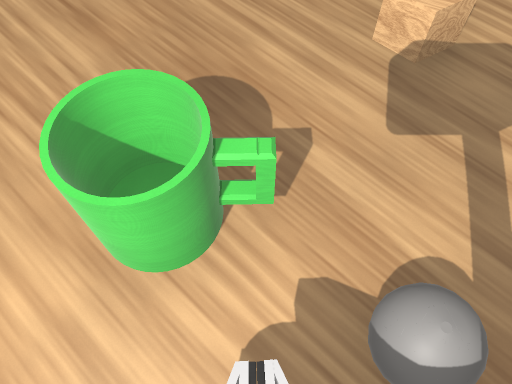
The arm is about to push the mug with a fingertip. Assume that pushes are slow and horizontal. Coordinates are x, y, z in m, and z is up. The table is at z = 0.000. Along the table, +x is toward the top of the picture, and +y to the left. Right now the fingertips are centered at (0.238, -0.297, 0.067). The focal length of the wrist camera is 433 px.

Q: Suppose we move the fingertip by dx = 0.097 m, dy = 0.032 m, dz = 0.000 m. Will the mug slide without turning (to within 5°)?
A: No
